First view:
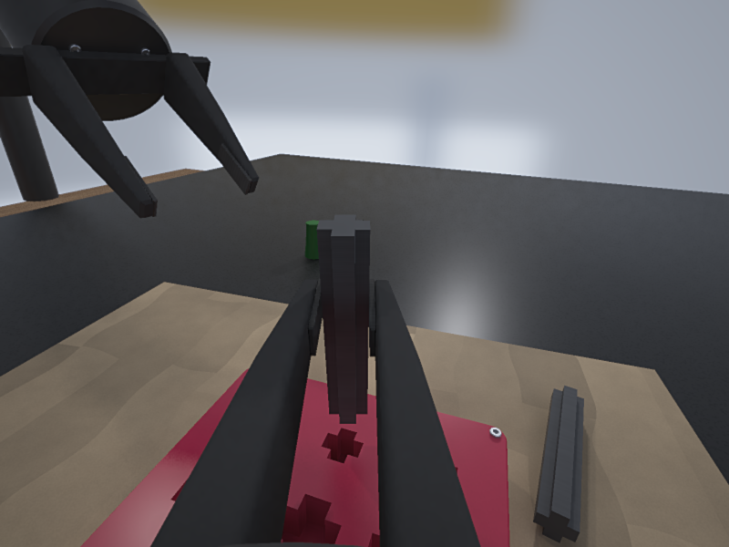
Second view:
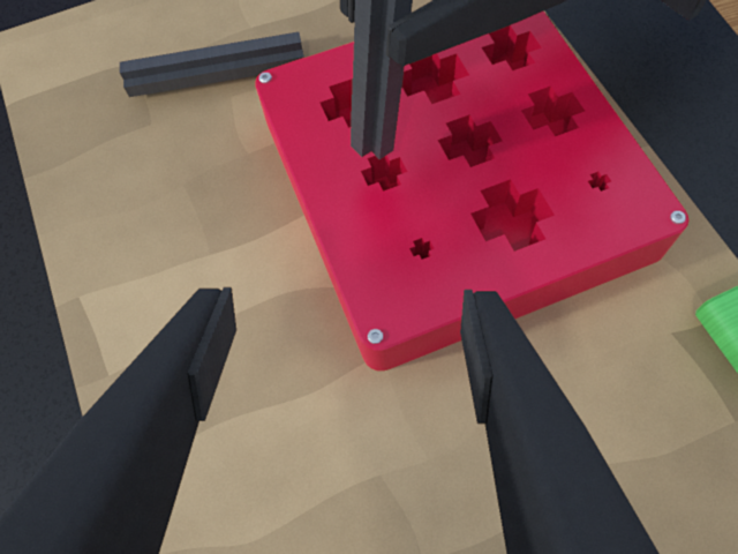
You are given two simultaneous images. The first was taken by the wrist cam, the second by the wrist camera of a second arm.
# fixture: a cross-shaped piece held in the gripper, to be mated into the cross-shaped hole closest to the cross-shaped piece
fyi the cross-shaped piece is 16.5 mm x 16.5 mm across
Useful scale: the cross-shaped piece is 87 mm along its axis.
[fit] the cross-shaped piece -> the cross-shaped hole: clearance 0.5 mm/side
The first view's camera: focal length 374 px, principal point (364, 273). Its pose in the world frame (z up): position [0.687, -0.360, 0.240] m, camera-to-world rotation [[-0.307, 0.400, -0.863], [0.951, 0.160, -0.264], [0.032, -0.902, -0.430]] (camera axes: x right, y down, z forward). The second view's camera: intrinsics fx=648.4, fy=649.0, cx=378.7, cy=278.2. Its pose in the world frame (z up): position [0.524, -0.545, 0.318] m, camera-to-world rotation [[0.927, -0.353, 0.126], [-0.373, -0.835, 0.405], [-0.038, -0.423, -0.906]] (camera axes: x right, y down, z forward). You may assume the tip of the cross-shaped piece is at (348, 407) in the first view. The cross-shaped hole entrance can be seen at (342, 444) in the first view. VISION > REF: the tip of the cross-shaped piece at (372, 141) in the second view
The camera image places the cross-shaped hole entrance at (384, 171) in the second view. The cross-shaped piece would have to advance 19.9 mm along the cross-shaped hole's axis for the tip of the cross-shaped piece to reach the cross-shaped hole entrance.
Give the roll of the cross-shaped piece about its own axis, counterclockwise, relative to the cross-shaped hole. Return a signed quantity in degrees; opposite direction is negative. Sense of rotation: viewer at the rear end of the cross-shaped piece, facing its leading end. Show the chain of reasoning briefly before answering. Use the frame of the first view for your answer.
Across its leading end, its midline runs from (329, 407) to (367, 407)
Matched to the cross-shaped hole, that would run from (331, 402) to (366, 412)
So it's rolled about 18° counterclockwise
Answer: 18
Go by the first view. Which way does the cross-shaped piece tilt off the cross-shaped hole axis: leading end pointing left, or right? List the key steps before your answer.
Leading end at (348, 407)
50 mm back along its center line: (346, 317)
If it were straight, that would be at (350, 309)
The difference has a component of 4.1 px left
At about 2.67 px/mm, that's 4.1 / 2.67 = 1.5 mm
Its rear end leans asin(1.5 / 50) = 2° that way, so its leading end points right
Answer: right
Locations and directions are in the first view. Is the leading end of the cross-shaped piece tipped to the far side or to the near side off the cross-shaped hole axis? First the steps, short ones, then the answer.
If it were straight, the cross-shaped piece would be seen about 45° from end-on
It's seen about 39° from end-on
Its rear end leans 45 - 39 = 6° to the near side, so its leading end points to the far side
Answer: far side
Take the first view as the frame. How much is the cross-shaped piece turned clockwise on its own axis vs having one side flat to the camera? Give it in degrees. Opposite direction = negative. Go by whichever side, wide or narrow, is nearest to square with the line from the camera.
4
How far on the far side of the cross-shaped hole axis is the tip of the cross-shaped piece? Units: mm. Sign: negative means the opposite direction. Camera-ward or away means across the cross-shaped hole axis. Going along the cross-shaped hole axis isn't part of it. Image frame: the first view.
2.7
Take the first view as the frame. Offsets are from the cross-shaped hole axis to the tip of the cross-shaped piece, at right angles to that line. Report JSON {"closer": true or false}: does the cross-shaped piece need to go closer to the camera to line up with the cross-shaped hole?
{"closer": true}
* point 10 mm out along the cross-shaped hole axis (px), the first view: (342, 428)
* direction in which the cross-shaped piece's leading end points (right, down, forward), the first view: [-0.01, 0.85, 0.52]
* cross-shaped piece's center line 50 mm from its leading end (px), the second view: (381, 37)
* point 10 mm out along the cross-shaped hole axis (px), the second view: (383, 156)
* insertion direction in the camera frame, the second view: [0.04, 0.42, 0.91]
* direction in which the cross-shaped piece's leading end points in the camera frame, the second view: [-0.06, 0.47, 0.88]
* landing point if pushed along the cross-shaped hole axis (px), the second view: (375, 171)
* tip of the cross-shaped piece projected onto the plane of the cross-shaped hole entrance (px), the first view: (348, 439)
